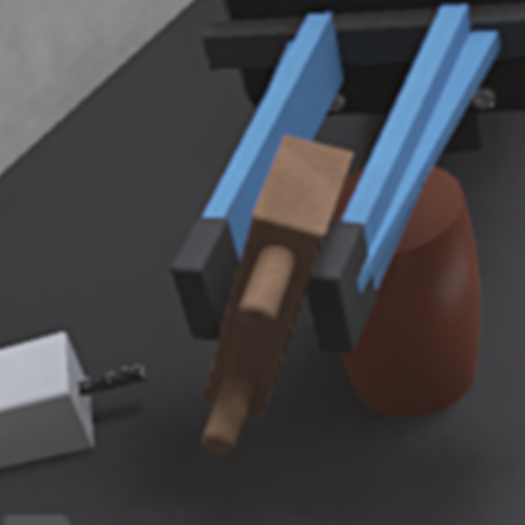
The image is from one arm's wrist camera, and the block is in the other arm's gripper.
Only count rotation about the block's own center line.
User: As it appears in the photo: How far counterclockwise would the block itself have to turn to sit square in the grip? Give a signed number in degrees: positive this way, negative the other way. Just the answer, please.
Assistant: 22.3
